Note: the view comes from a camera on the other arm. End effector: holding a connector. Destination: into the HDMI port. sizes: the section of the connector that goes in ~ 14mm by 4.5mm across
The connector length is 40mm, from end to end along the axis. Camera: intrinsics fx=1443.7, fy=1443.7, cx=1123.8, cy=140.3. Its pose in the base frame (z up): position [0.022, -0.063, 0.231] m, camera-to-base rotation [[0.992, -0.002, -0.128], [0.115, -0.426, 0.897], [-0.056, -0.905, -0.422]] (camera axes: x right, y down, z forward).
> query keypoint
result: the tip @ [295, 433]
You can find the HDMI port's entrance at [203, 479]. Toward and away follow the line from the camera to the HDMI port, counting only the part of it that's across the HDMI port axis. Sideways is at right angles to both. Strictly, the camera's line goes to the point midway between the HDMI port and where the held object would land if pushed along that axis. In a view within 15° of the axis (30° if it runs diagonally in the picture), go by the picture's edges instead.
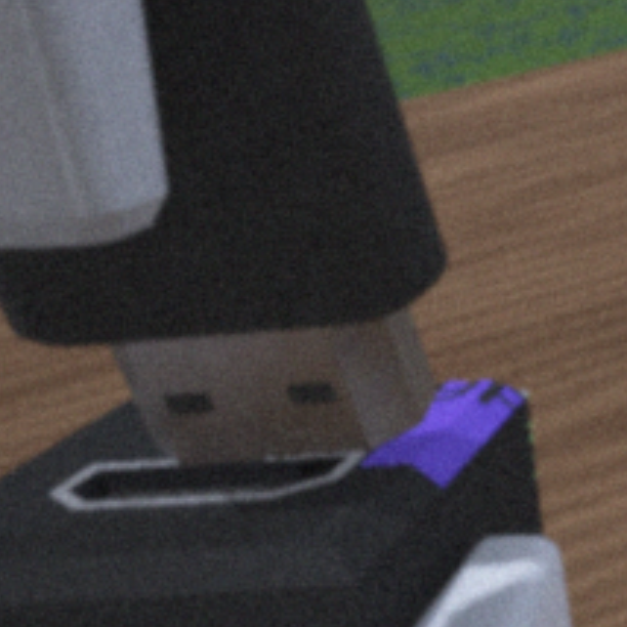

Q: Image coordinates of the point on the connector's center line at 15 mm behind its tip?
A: [198, 199]
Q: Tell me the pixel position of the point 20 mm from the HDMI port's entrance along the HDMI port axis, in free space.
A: [149, 140]
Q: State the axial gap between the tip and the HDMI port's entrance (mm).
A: 4
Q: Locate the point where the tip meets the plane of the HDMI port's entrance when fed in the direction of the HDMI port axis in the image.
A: [305, 506]
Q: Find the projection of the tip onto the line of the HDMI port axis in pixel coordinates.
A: [192, 410]
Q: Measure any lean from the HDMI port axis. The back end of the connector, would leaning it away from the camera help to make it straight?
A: Yes
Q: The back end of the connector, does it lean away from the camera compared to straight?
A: No
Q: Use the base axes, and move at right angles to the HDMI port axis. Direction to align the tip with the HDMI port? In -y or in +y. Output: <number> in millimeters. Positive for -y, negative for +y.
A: -3
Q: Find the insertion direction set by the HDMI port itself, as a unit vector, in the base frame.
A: [0.00, -0.24, -0.97]
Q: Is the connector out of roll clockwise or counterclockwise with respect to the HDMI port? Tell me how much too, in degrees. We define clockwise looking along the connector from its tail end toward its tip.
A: 0°
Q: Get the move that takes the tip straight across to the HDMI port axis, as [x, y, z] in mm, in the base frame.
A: [-8.5, 2.8, -0.7]
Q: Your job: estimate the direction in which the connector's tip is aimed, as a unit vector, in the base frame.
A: [-0.03, 0.07, -1.00]
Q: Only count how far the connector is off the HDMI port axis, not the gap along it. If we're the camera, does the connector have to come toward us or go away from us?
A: away from us
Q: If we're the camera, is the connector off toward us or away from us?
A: toward us
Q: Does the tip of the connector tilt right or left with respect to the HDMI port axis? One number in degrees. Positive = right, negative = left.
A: 11
